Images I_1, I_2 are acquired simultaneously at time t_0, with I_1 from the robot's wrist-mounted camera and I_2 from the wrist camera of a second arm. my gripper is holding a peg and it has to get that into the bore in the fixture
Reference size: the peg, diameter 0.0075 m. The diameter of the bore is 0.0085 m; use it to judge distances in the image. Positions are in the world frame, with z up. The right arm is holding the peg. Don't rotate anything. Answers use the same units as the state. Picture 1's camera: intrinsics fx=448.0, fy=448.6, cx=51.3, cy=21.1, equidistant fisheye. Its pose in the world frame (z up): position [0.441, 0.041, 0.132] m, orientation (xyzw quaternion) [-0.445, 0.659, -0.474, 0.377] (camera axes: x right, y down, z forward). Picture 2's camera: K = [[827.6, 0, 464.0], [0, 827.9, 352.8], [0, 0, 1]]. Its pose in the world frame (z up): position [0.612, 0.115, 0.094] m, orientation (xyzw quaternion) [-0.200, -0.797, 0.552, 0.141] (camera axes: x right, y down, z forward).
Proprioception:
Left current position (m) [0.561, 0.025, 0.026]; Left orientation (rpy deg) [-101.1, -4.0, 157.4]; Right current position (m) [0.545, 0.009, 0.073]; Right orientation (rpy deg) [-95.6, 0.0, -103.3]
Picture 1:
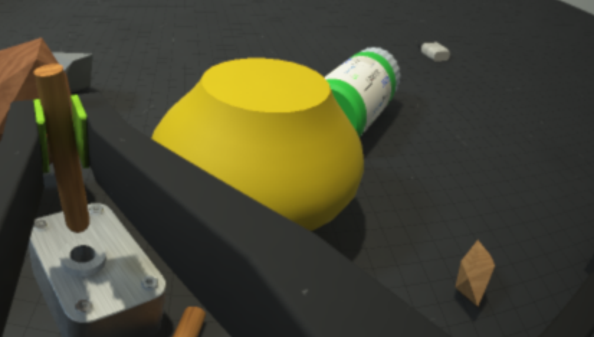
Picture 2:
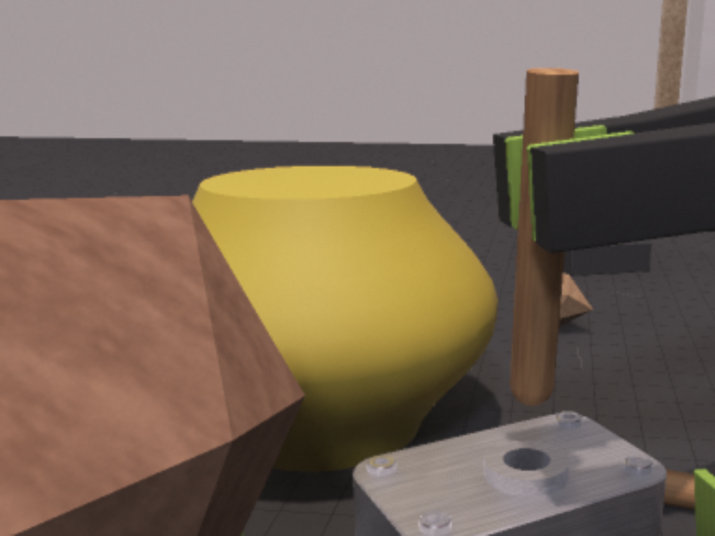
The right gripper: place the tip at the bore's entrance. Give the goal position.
[0.545, 0.008, 0.062]
